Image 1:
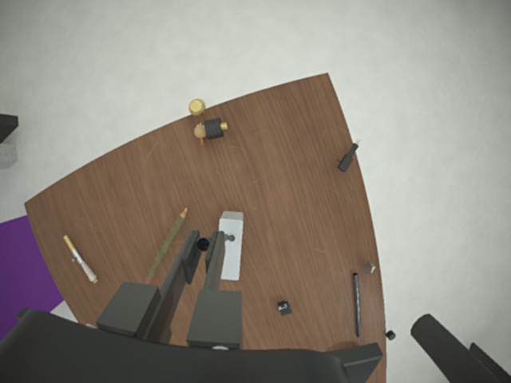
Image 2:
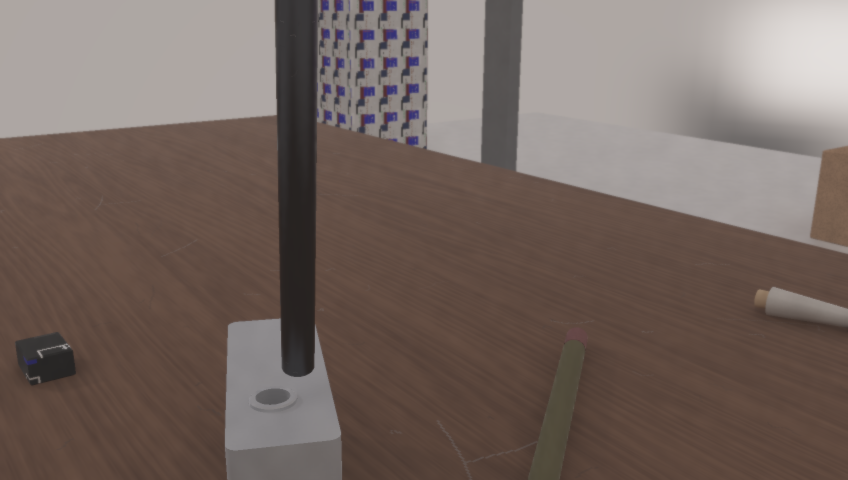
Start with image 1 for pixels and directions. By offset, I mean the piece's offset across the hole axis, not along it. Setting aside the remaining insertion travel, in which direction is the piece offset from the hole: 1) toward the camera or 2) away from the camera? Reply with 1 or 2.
1
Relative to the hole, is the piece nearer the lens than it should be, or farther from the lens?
Nearer
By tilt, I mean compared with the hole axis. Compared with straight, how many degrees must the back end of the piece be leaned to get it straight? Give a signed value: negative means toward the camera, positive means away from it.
+16.6°
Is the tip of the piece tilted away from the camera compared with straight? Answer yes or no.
yes
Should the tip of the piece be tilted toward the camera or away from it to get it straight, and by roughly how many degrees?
Toward the camera, 16.6°
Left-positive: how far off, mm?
6.7 mm
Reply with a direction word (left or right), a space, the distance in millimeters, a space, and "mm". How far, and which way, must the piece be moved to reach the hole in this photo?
right 6.7 mm
